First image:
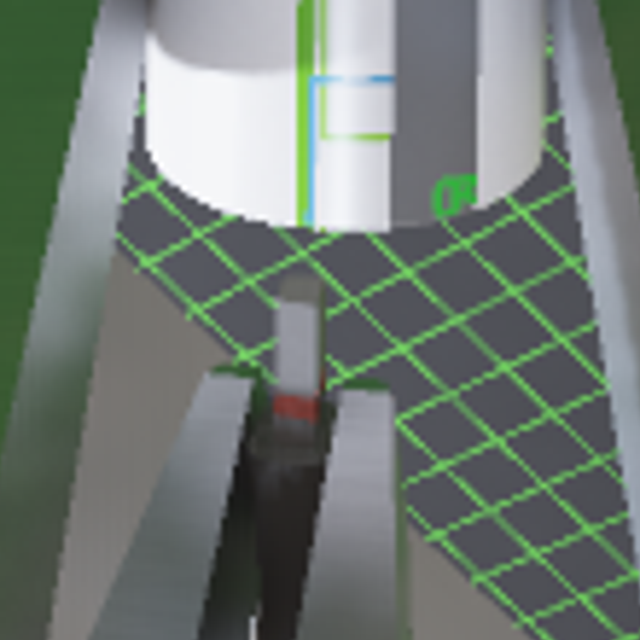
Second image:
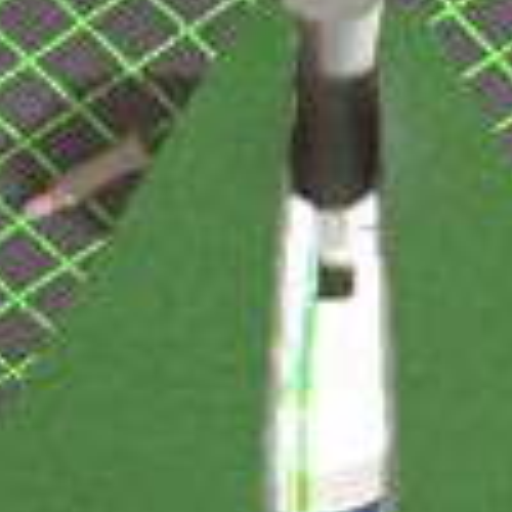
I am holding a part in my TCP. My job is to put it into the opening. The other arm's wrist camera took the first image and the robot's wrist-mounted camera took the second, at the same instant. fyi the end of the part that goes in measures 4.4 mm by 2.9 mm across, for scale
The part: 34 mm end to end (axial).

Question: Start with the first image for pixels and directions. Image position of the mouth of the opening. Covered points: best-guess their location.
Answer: [303, 149]
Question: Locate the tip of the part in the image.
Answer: [300, 289]
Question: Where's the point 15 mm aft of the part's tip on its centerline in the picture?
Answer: [298, 496]
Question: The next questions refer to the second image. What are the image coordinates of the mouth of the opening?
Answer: [335, 275]
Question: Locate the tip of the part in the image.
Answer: [333, 231]
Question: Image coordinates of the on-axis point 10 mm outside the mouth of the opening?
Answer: [335, 211]
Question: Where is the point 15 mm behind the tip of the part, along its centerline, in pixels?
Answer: [334, 125]
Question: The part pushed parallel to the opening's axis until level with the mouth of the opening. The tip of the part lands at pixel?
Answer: [332, 290]
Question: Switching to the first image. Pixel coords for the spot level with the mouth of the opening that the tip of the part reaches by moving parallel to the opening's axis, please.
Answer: [302, 158]
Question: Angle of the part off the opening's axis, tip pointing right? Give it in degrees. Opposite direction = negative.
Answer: 0
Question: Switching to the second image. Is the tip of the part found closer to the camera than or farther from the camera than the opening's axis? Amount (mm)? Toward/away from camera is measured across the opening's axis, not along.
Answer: 1 mm closer
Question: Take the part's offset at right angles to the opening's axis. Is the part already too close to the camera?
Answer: Yes
